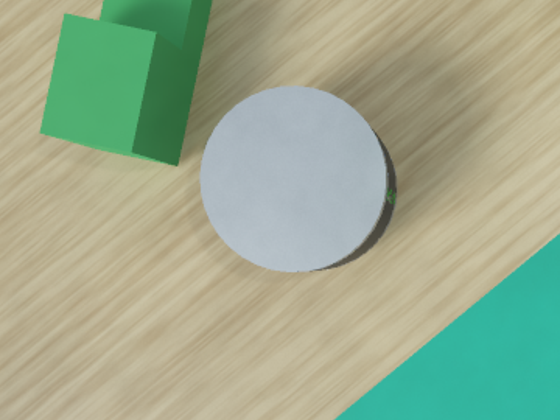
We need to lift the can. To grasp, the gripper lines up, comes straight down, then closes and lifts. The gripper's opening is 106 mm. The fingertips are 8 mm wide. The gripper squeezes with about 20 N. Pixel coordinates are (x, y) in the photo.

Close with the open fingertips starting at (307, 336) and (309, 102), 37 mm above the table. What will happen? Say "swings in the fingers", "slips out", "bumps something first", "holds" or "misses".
misses
